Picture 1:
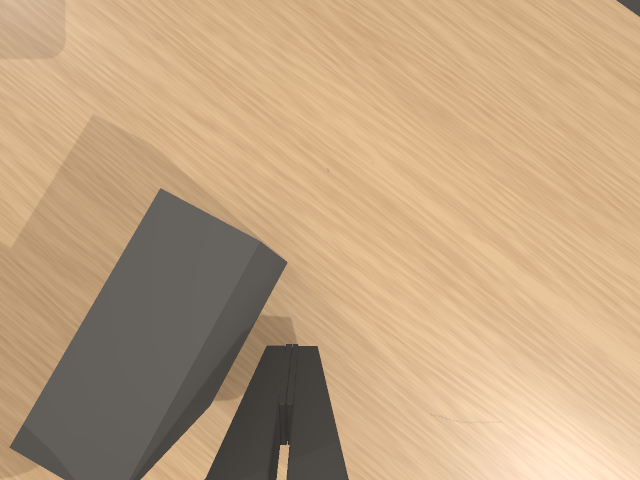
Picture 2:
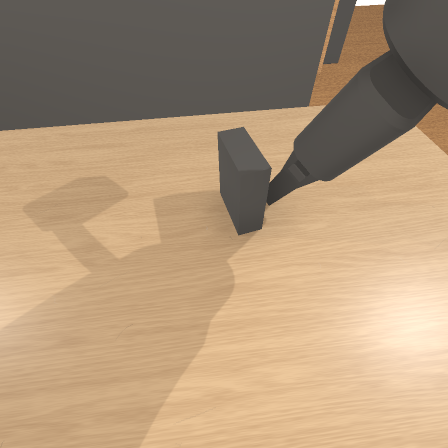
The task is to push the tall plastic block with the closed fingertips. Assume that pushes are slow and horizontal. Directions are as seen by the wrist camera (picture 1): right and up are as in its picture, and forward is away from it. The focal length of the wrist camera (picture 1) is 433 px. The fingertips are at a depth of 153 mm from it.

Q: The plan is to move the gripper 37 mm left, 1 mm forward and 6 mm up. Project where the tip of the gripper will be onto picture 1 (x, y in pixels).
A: (189, 343)

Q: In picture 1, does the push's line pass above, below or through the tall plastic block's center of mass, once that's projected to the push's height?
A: Below it

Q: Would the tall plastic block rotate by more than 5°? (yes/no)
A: yes

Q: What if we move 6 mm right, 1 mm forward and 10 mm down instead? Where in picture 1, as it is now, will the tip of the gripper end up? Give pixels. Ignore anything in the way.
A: (309, 389)

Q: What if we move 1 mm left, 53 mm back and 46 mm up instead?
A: (273, 226)

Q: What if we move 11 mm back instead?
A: (290, 371)

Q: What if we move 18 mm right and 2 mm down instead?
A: (343, 366)
